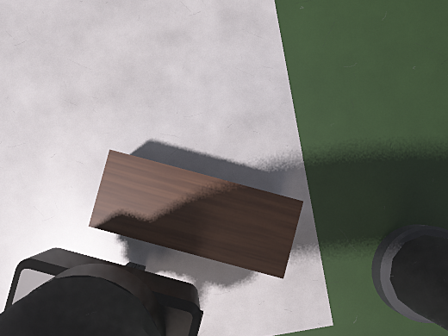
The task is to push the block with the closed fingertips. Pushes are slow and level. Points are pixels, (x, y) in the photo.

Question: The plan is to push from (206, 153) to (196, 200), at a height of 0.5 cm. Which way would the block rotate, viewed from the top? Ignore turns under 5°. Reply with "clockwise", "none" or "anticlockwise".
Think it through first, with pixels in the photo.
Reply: In the photo, it goes mostly down.
The center of mass is at (194, 211).
The push's line passes through the center of mass.
Pushing down, through the center of mass, slides it with almost no turn.
Answer: none
